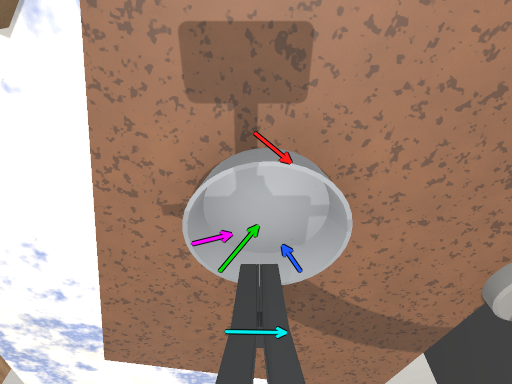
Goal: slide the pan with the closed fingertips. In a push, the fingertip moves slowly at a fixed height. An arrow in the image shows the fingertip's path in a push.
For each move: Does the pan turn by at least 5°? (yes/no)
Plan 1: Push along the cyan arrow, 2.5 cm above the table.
yes
